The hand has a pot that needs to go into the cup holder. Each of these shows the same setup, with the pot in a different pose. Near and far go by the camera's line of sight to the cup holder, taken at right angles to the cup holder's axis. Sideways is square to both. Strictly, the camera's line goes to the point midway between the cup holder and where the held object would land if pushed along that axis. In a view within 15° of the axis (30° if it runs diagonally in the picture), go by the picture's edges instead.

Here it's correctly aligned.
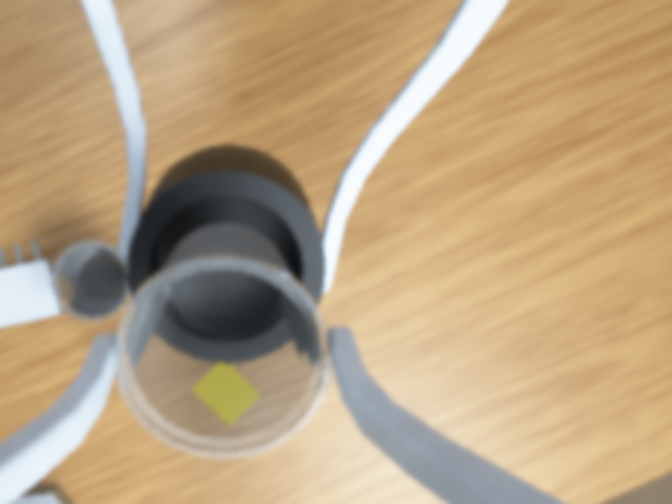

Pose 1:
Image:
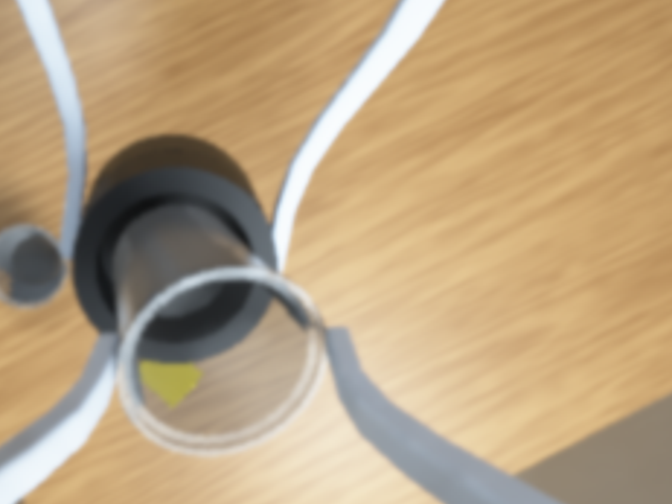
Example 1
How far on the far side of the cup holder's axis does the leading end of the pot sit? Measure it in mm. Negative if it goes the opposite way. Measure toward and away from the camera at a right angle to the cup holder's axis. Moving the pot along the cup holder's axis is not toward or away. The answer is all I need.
-2
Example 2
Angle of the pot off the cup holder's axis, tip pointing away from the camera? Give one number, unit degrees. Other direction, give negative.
-6
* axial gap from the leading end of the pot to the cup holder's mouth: 3 mm

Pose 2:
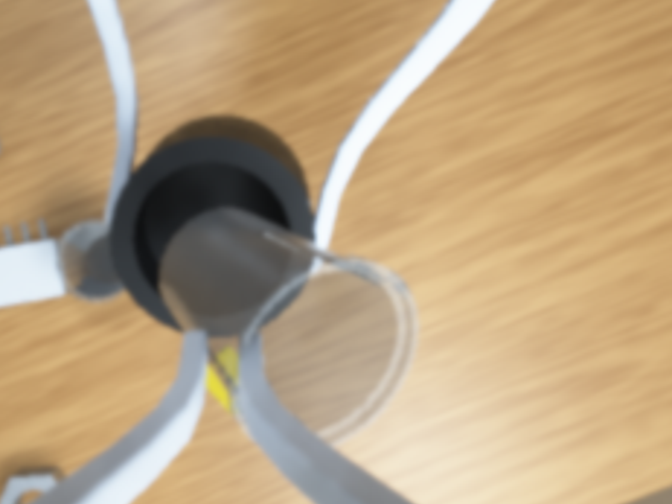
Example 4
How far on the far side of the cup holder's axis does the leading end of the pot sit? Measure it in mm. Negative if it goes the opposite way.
3
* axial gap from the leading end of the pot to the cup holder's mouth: 8 mm

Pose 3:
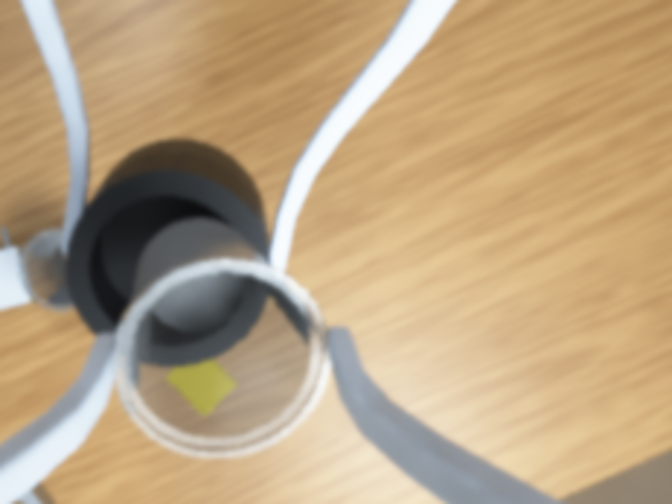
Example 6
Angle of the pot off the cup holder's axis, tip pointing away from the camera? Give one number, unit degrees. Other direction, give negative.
2
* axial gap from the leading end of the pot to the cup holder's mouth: 2 mm

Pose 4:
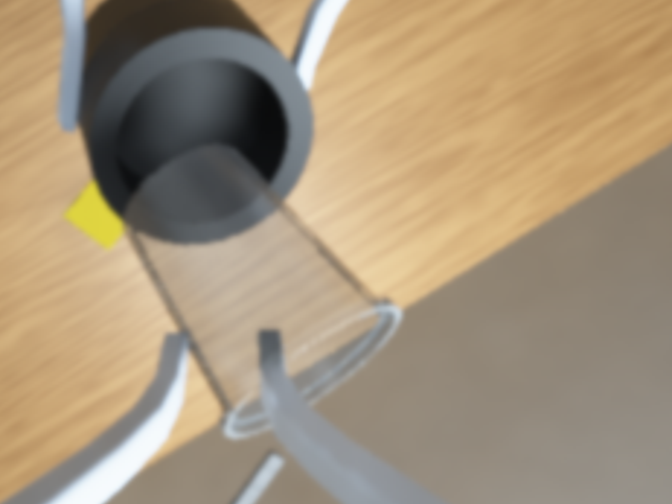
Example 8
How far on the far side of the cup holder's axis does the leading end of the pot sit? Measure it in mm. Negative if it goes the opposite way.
3
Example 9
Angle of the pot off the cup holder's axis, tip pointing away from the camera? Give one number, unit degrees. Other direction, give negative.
-30
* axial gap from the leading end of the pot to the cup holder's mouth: 8 mm

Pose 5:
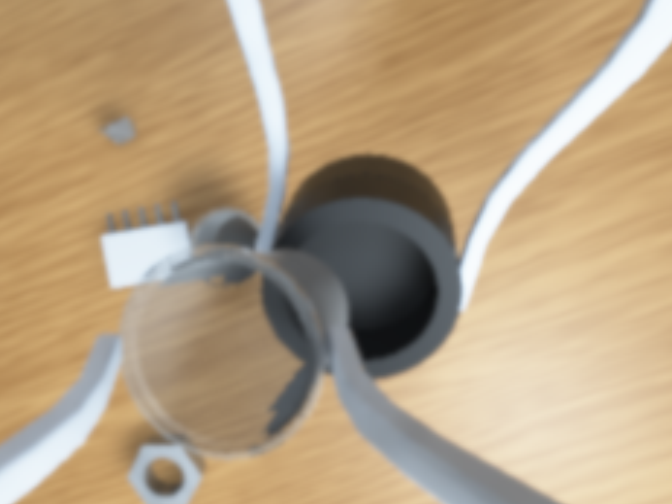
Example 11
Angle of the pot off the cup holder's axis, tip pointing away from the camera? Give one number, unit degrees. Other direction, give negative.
13
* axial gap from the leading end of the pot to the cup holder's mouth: 14 mm

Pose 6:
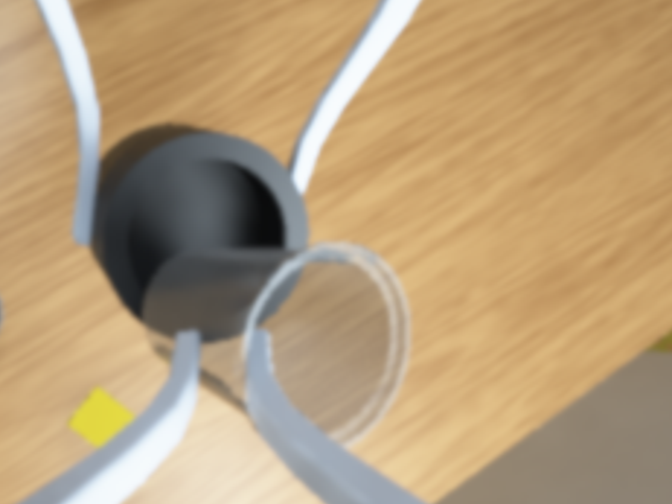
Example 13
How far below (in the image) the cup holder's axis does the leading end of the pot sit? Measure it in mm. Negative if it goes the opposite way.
13
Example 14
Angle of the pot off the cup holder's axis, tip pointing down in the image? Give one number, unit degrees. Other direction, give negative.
4
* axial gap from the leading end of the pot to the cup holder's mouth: 4 mm

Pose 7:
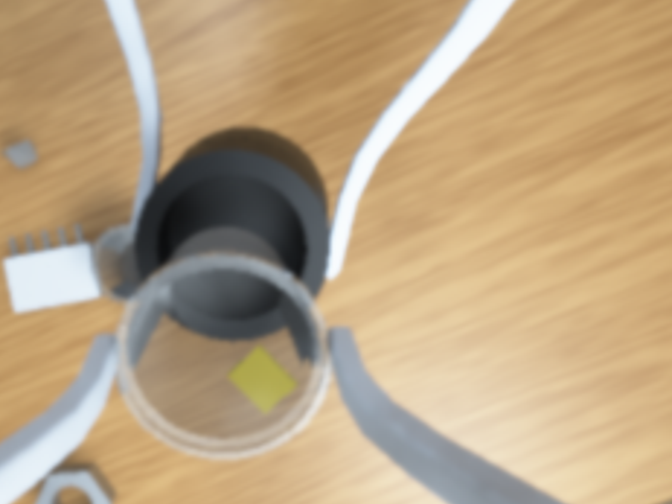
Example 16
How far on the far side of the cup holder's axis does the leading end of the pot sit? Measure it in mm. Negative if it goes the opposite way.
4
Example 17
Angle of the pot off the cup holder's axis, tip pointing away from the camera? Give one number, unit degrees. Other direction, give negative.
3
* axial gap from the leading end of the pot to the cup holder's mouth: 12 mm
